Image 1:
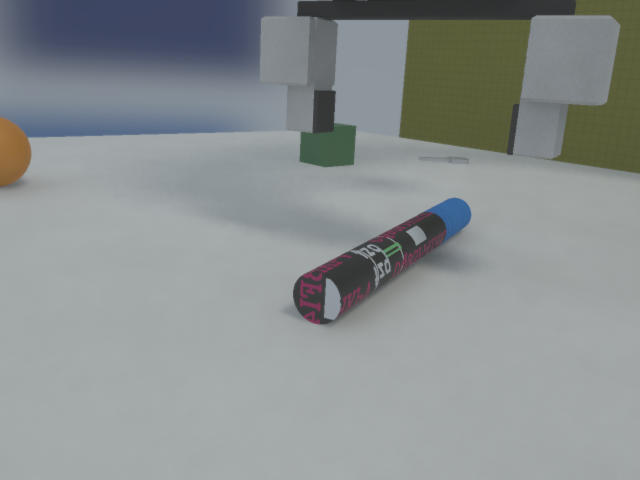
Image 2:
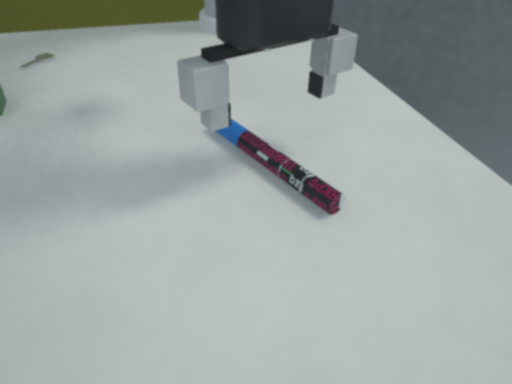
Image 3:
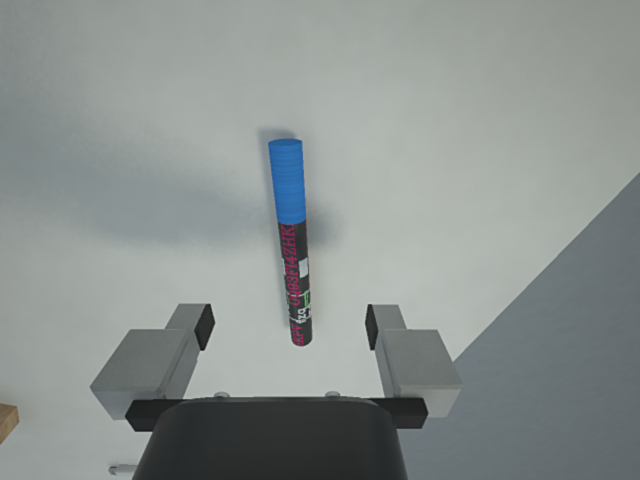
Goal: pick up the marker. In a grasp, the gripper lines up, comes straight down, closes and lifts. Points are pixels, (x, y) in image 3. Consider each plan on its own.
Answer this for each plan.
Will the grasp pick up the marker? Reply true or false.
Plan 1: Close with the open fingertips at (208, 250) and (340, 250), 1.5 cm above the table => false
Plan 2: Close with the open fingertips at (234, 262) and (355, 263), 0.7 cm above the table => true
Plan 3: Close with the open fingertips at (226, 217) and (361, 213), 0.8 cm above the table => true
